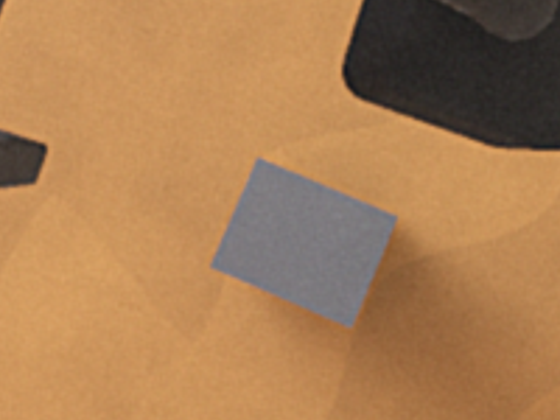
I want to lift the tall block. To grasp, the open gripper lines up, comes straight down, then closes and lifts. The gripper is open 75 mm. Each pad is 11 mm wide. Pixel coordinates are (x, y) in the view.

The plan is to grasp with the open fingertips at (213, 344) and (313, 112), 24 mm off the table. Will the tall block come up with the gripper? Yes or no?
Yes
